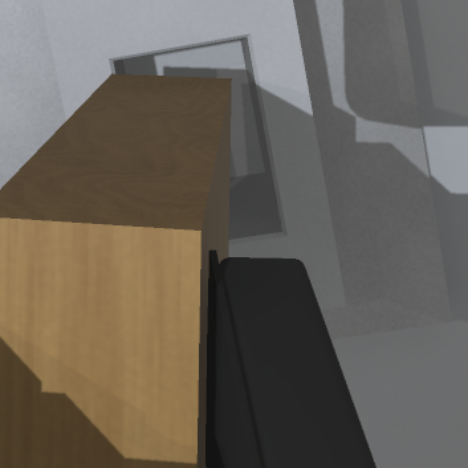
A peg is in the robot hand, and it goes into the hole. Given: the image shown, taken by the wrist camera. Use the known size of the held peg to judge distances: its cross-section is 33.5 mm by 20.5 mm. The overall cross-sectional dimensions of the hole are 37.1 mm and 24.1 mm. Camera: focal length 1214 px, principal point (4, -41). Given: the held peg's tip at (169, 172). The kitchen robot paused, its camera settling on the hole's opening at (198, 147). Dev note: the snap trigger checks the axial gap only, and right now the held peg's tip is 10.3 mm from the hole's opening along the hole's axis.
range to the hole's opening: 22.4 cm
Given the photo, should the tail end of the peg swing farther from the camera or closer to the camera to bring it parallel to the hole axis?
farther
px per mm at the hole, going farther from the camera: 5.3
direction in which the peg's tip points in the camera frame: [0.21, -0.04, 0.98]
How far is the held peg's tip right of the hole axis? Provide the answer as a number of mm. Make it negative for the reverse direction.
-5.6
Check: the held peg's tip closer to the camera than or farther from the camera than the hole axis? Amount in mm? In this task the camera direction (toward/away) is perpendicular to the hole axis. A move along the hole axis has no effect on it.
farther, 0.3 mm
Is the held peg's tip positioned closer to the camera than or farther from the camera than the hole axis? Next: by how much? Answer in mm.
farther, 0.3 mm
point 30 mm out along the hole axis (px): (208, 212)
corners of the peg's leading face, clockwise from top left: (111, 73), (231, 78), (228, 273), (108, 264)
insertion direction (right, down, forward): [0.10, -0.18, 0.98]
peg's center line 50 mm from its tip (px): (140, 251)
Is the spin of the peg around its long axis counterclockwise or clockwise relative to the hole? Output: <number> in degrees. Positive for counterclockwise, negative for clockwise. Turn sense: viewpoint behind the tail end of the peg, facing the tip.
-11
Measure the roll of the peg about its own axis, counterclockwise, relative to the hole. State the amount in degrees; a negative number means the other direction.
-11
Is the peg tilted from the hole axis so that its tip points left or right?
right
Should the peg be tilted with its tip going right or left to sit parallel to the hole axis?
left
